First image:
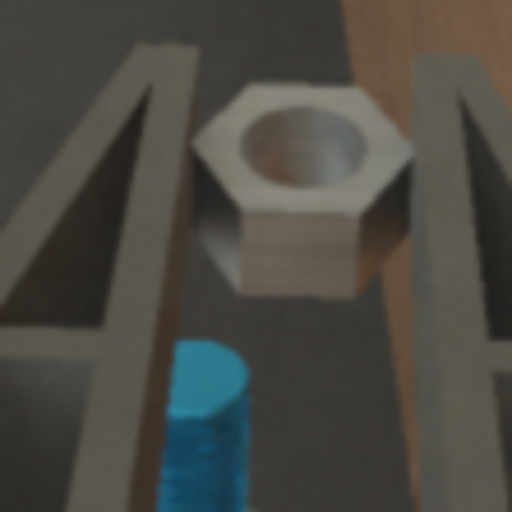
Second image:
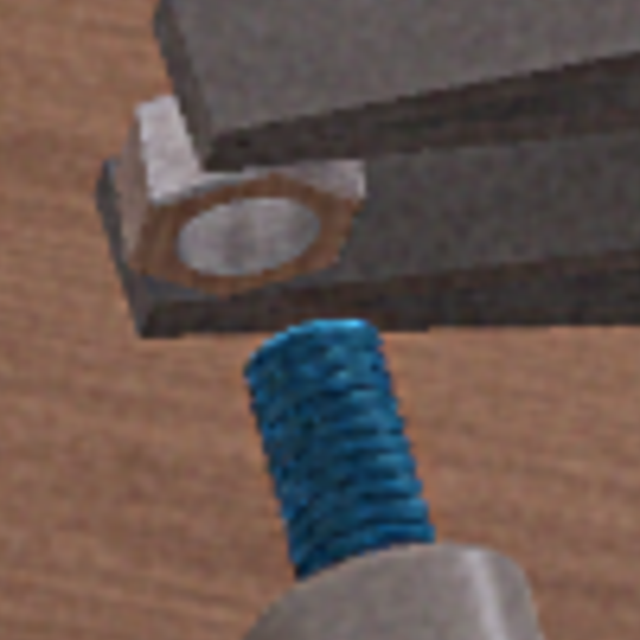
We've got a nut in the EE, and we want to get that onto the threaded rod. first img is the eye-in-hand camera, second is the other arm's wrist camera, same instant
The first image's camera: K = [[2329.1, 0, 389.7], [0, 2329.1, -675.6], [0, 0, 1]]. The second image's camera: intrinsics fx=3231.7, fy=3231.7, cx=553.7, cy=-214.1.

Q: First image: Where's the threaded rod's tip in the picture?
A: (192, 375)
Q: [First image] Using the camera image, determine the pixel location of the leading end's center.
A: (299, 232)
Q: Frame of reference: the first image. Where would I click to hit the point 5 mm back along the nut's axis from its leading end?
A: (303, 148)
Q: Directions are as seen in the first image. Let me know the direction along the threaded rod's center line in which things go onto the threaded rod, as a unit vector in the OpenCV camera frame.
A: [-0.05, 0.97, 0.22]
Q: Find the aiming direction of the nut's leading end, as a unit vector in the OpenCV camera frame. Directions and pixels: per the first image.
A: [-0.05, 0.95, 0.30]
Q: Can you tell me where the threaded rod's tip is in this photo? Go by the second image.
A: (311, 352)
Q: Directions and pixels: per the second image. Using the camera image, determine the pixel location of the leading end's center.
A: (247, 237)
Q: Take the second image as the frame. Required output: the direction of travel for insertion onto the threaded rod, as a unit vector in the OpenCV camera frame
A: [0.28, 0.78, -0.56]
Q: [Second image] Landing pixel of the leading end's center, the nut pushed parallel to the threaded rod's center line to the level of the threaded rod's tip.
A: (293, 411)
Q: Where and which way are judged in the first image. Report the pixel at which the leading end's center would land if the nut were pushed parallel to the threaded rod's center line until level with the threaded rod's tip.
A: (292, 383)
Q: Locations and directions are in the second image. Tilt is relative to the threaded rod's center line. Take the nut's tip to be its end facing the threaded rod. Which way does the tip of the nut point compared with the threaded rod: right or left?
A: Left
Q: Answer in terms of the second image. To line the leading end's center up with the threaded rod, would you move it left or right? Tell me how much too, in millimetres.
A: right, 1.3 mm
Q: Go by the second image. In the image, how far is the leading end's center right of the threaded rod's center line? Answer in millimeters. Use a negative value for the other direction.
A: -1.3
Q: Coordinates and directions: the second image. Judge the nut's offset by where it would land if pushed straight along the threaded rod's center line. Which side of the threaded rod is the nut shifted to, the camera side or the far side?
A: The far side, 4.9 mm.
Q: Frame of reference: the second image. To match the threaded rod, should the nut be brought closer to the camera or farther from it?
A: Closer
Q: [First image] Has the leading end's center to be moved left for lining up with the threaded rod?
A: yes
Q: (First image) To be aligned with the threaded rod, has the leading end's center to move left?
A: yes
